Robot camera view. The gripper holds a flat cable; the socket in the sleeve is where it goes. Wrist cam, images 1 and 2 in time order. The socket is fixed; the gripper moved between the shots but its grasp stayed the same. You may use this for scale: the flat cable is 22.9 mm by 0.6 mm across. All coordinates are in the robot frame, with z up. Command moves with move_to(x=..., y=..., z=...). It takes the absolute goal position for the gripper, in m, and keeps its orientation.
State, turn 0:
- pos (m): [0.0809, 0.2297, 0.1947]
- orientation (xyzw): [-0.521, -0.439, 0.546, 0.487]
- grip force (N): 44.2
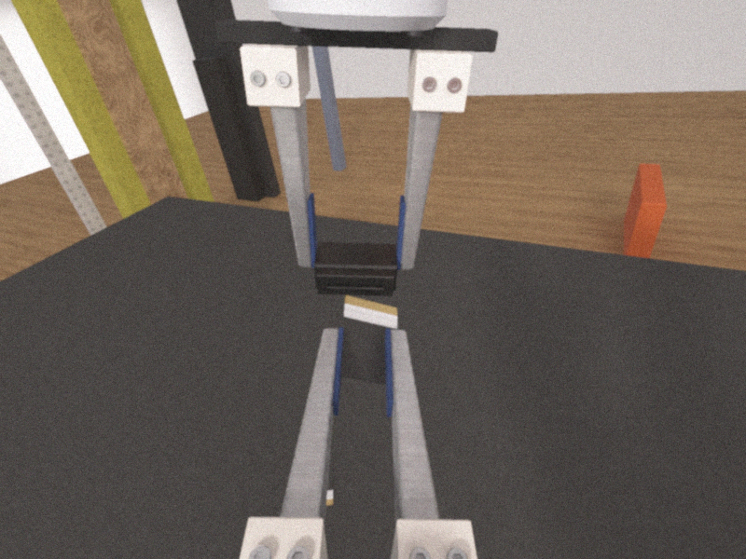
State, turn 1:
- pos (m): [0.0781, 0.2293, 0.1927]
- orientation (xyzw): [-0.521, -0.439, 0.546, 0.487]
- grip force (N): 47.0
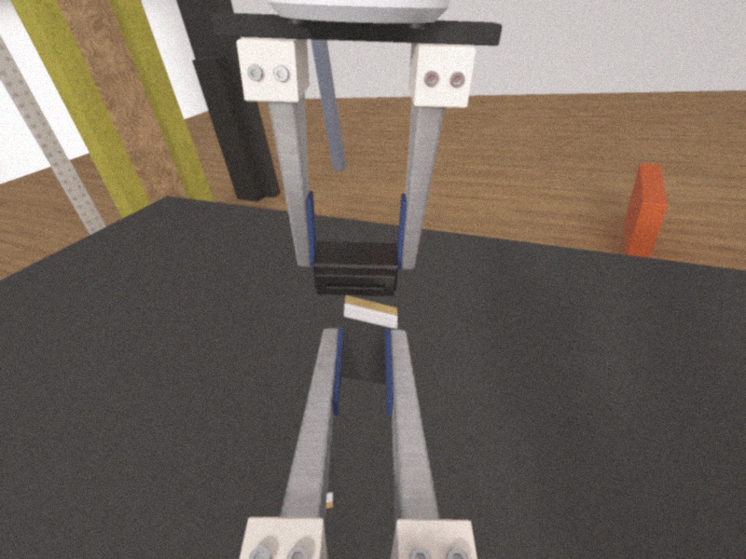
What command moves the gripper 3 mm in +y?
move_to(x=0.0781, y=0.2323, z=0.1927)

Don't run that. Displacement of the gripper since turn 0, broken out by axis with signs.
[-0.0028, -0.0004, -0.0020]

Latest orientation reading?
[-0.521, -0.439, 0.546, 0.487]
